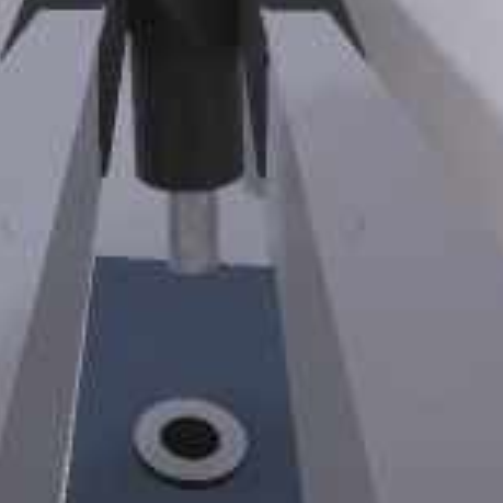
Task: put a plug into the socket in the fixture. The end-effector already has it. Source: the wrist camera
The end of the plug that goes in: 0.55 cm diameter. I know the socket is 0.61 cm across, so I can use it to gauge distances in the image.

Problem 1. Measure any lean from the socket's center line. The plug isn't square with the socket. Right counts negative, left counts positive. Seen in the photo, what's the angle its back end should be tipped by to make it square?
-7°
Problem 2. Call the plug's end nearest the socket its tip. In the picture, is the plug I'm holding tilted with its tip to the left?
No
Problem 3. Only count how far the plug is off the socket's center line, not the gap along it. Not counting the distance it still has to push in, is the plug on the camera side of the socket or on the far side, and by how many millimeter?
On the far side, 8.9 mm.
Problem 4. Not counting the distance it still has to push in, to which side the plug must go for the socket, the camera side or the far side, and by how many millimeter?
To the camera side, 8.9 mm.
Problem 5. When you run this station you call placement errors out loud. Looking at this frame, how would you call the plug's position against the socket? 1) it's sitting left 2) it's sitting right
1
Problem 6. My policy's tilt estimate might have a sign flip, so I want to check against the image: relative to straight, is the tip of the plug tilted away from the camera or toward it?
The tip is tilted toward the camera.
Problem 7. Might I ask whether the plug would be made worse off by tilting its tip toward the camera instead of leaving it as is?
Yes
